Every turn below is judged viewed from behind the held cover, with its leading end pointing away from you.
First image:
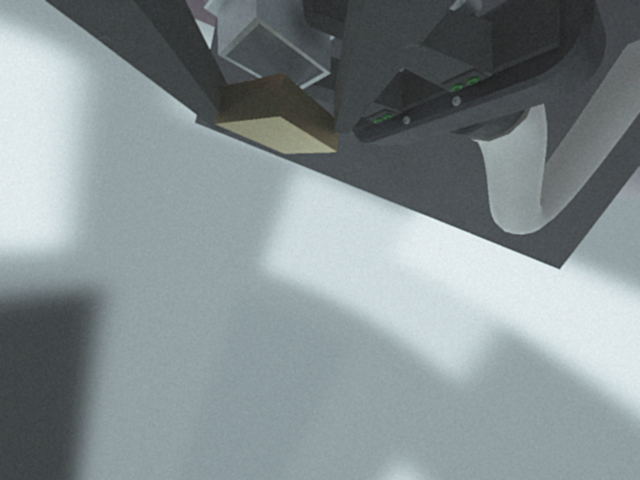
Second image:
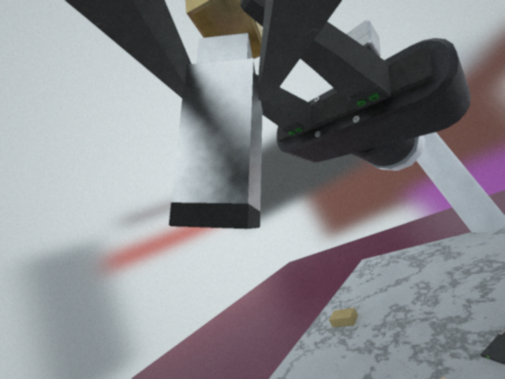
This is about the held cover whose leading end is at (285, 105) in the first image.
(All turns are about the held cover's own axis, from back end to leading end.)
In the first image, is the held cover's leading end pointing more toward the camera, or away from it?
Away

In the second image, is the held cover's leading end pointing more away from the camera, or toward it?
Toward

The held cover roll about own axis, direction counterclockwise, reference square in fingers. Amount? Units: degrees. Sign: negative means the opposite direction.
31
